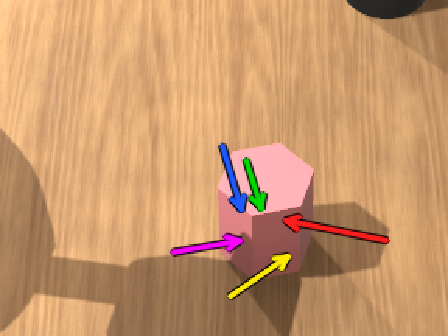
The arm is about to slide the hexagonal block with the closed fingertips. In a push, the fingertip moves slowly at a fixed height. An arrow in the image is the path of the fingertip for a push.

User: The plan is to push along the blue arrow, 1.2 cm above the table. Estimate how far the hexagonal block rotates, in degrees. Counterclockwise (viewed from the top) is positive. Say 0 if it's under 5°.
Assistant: 21
